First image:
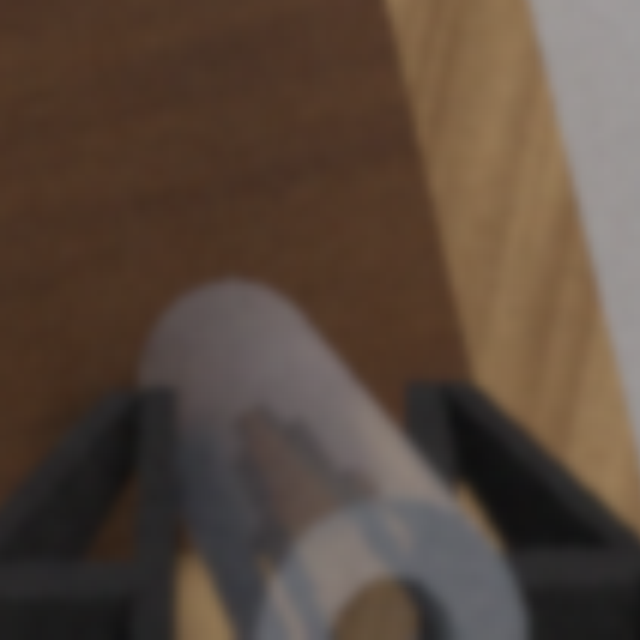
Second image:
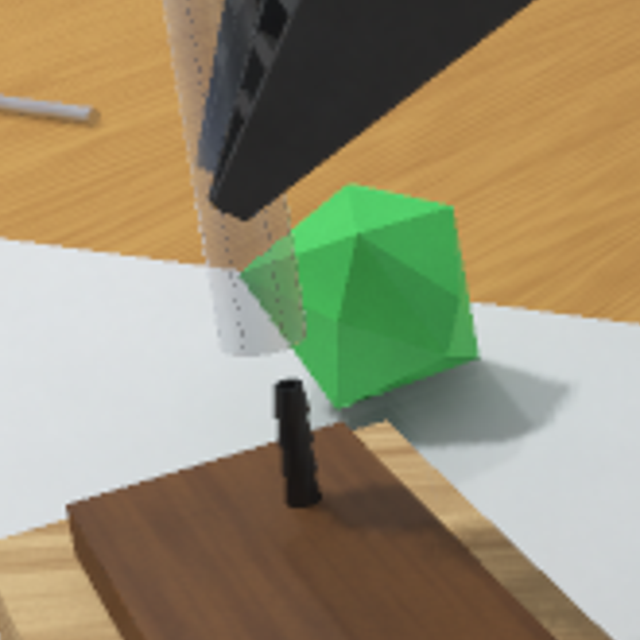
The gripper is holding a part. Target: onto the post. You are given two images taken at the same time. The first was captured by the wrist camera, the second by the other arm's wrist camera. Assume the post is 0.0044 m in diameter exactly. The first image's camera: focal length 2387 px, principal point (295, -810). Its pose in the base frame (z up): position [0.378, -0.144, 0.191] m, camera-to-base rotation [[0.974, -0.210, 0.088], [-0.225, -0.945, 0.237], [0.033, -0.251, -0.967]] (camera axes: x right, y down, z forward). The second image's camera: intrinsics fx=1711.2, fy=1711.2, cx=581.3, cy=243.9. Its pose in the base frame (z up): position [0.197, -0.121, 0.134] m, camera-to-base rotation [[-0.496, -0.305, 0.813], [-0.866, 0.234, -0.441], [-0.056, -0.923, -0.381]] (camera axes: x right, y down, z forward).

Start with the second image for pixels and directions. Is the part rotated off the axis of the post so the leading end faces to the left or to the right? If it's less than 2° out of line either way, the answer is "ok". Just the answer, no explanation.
ok
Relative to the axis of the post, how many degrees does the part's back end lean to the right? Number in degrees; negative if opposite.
-1.0
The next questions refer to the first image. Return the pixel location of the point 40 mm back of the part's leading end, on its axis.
(370, 613)
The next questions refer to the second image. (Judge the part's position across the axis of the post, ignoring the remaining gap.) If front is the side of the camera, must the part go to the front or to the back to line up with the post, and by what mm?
To the front, 1.4 mm.
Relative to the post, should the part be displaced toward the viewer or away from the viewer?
Toward the viewer
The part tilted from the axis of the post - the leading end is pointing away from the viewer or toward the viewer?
Toward
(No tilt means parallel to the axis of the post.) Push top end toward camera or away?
toward
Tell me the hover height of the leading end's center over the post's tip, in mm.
5.1 mm
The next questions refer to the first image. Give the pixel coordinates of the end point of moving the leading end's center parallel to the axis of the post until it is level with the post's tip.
(229, 360)
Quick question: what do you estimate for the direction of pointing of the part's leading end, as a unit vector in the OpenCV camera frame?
[-0.16, 0.26, 0.95]
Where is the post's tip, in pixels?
(200, 398)
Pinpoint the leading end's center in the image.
(229, 381)
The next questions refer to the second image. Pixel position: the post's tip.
(287, 385)
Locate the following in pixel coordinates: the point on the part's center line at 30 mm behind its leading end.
(223, 87)
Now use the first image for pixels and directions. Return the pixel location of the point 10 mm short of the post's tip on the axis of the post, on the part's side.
(199, 444)
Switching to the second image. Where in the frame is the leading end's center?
(263, 342)
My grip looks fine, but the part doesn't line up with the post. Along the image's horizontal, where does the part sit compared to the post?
To the left of it.
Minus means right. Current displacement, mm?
2.0 mm
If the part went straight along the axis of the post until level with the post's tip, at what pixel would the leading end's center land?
(269, 382)
